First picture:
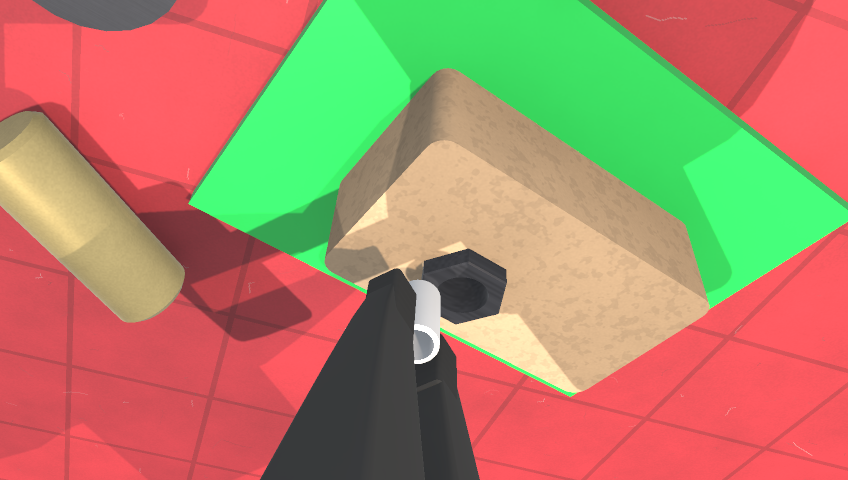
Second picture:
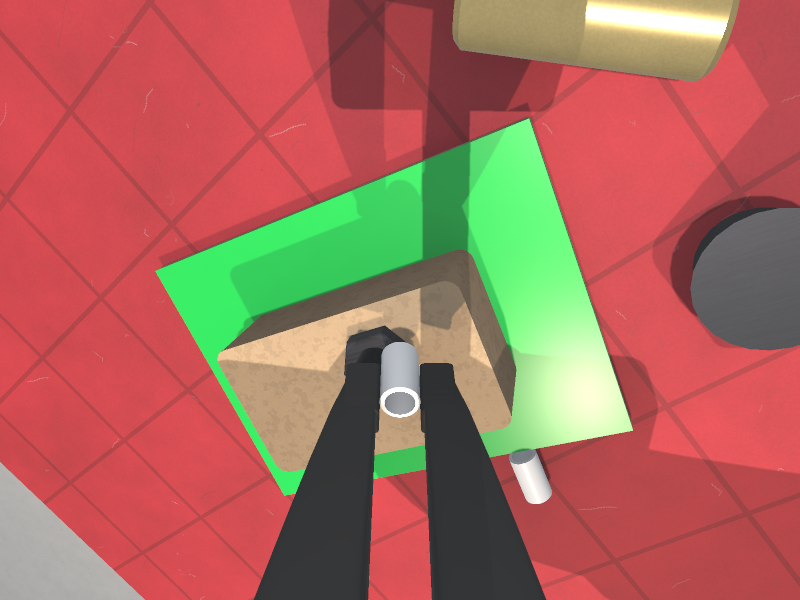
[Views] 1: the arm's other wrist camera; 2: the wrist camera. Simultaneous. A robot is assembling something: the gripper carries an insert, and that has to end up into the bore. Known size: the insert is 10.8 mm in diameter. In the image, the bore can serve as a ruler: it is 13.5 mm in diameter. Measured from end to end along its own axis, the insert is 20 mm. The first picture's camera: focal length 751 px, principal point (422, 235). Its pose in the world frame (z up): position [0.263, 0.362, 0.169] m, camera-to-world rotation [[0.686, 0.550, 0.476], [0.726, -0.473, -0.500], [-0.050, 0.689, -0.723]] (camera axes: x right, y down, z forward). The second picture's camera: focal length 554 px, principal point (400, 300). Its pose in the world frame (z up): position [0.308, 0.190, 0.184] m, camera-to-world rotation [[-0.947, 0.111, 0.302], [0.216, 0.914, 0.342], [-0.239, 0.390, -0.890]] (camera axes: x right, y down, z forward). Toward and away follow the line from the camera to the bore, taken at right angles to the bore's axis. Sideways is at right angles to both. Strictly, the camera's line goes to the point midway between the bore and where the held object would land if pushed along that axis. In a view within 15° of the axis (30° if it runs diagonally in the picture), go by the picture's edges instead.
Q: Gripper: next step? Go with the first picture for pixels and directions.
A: Swing the insert's back end 16° away from the camera, pivoting on its tip. Shift the insert 10.8 mm right and 3.5 mm away from the camera. Then push it straight in.

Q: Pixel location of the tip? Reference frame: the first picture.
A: (418, 298)

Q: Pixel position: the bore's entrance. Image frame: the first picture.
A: (461, 295)

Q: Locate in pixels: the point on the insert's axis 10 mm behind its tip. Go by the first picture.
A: (417, 321)

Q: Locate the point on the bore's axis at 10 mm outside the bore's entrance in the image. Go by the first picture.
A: (461, 325)

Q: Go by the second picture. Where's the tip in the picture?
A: (400, 356)

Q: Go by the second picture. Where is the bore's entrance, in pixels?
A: (376, 366)

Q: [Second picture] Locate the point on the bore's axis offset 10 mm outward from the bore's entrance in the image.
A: (367, 383)

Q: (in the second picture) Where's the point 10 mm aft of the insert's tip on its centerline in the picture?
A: (400, 378)

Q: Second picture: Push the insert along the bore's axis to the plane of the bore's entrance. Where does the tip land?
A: (403, 348)

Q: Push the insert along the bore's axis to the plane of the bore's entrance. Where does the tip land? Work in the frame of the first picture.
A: (419, 284)

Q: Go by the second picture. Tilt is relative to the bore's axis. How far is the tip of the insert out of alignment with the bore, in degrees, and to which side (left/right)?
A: 16 degrees, left

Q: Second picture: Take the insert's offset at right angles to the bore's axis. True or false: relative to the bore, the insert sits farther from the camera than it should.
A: False

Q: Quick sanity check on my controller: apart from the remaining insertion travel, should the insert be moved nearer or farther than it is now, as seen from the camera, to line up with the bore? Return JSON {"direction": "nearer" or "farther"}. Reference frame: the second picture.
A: {"direction": "farther"}
